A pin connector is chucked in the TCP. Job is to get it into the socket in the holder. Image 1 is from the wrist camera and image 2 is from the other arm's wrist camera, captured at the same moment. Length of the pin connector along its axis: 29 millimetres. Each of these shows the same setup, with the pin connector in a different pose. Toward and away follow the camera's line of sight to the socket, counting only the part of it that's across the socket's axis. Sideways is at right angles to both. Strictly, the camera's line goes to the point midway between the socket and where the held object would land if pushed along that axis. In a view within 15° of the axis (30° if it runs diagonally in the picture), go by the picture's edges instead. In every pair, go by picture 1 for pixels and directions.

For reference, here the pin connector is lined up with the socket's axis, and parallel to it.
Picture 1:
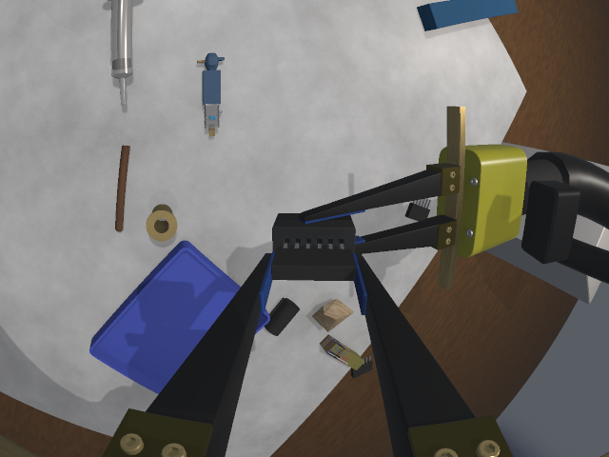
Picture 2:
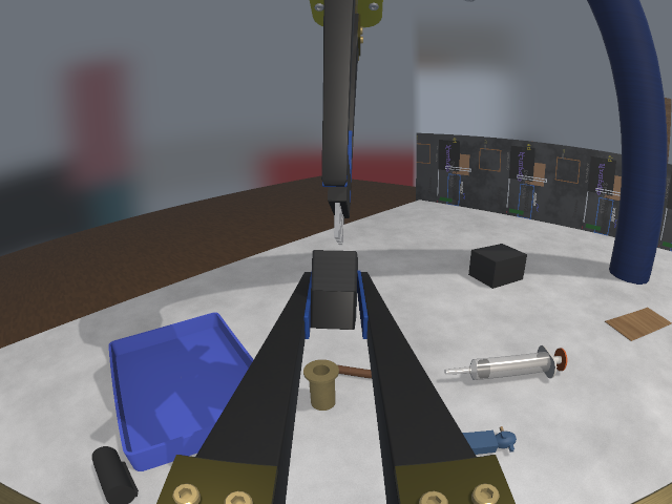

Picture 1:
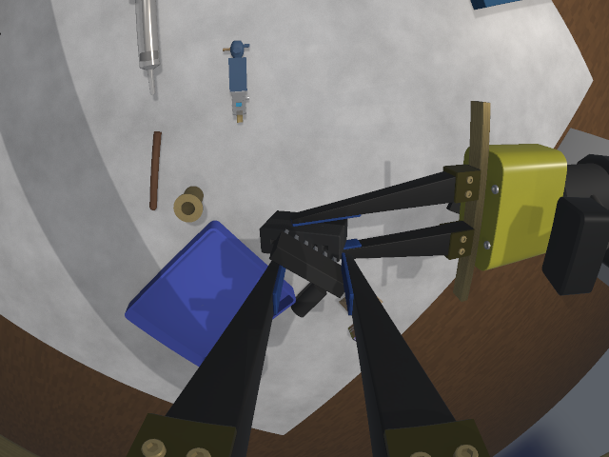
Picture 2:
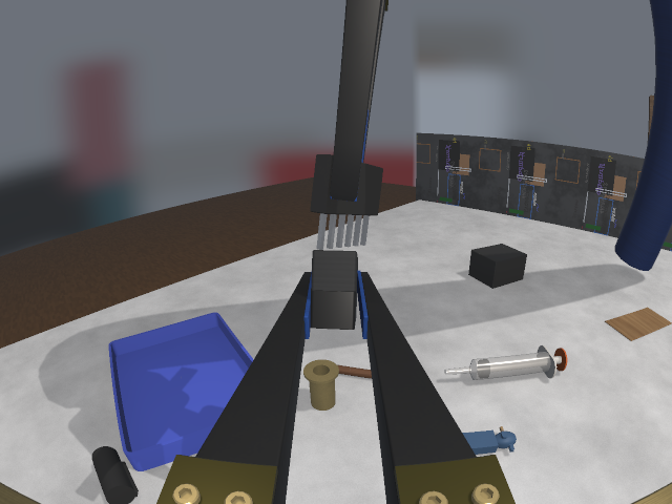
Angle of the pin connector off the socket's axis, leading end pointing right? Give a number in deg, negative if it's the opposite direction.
-9.2

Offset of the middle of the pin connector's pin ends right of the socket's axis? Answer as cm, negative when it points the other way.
0.48

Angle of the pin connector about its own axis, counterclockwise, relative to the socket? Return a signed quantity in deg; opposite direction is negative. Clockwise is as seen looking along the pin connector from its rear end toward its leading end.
-31.3

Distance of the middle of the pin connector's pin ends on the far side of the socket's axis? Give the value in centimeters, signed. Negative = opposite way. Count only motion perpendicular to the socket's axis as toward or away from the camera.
-0.47
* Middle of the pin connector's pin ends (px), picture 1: (310, 245)

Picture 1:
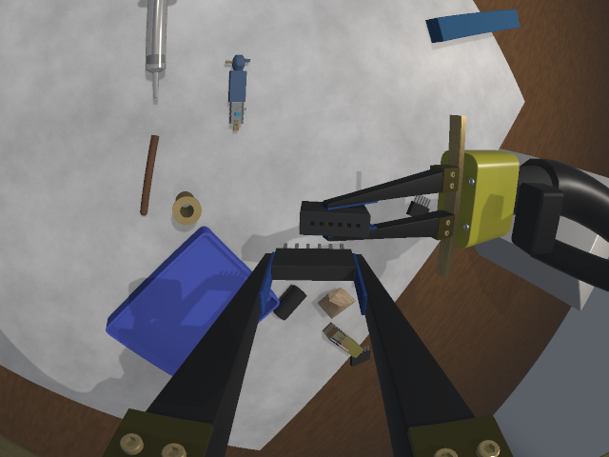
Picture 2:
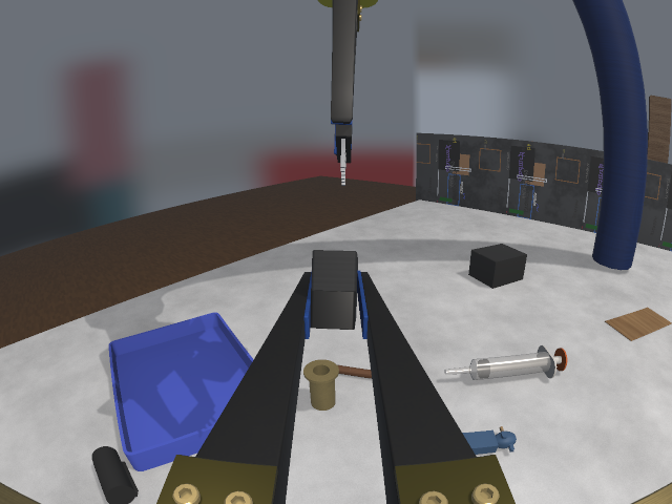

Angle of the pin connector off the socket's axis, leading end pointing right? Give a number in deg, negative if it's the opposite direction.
0.0

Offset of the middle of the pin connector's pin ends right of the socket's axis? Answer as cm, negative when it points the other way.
-1.14

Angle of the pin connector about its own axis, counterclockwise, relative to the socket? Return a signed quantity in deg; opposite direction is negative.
2.3

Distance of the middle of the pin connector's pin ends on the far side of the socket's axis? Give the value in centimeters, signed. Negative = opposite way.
-0.18
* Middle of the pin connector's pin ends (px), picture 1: (313, 245)
